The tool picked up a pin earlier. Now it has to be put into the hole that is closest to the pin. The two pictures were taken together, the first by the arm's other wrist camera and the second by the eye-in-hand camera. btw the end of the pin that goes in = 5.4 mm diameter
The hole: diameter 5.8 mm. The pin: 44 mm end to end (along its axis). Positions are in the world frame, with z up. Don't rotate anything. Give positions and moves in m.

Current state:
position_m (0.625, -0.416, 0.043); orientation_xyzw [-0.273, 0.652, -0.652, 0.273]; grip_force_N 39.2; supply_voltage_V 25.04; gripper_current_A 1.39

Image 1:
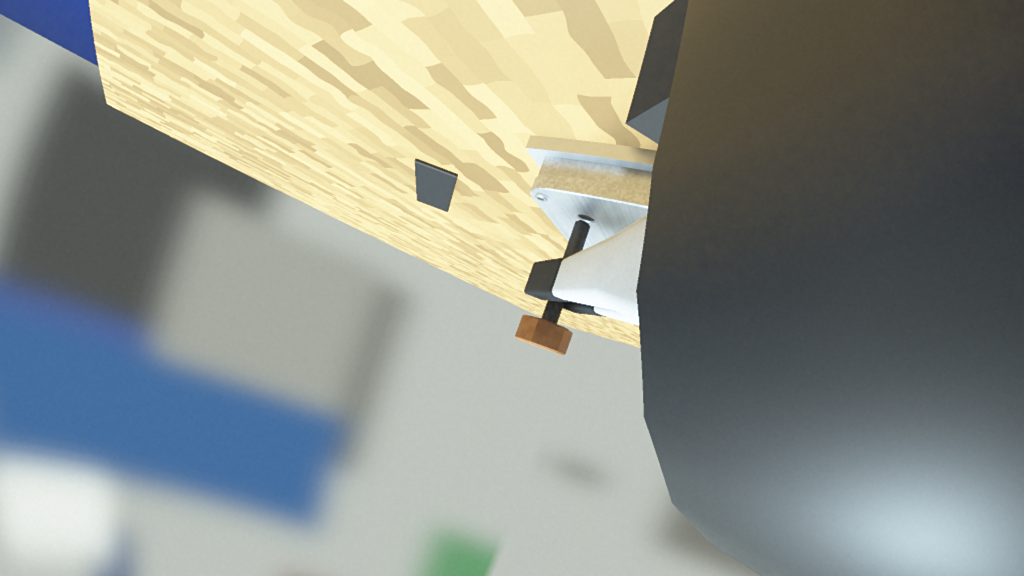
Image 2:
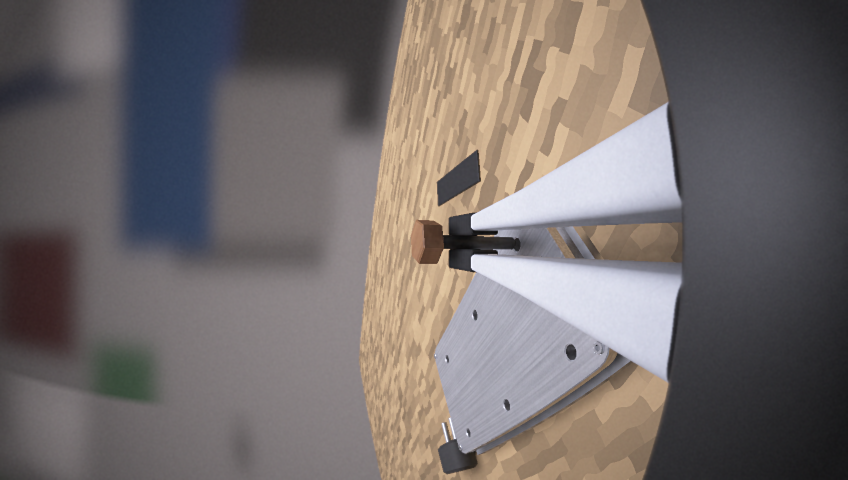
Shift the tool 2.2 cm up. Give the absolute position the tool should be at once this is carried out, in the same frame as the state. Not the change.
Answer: (0.625, -0.416, 0.065)
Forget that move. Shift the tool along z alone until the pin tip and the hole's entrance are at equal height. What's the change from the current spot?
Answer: (0.000, 0.000, -0.002)
